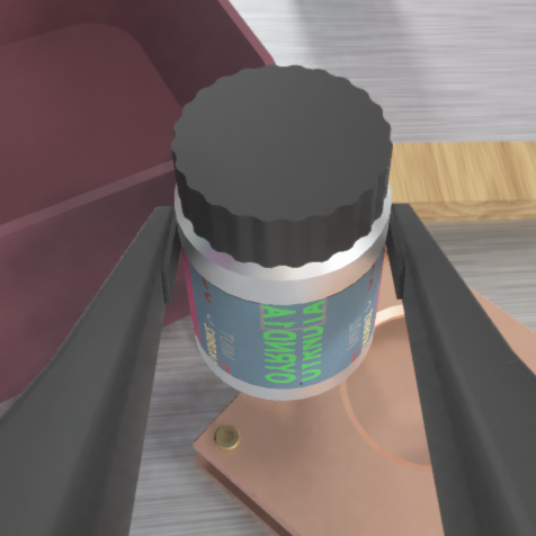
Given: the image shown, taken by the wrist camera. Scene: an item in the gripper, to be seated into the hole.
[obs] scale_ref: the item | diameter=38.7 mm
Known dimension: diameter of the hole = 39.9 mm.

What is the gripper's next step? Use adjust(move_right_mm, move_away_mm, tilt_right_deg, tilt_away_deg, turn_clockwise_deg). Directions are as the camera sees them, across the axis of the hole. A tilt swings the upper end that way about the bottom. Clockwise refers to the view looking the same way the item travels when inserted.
adjust(35.4, 12.0, 6, -3, 0)

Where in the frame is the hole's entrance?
[427, 382]

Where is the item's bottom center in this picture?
[284, 322]

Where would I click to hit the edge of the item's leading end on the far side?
[310, 261]

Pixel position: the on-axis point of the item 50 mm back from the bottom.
[283, 165]

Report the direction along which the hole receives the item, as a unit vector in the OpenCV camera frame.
[-0.11, 0.62, 0.78]

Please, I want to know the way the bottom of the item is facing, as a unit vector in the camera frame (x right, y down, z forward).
[-0.03, 0.68, 0.73]

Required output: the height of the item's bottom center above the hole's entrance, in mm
28 mm

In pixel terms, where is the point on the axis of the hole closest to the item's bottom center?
[453, 330]

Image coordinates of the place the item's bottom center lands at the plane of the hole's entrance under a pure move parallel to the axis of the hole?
[276, 376]

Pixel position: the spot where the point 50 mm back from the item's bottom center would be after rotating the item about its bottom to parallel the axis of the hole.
[307, 184]
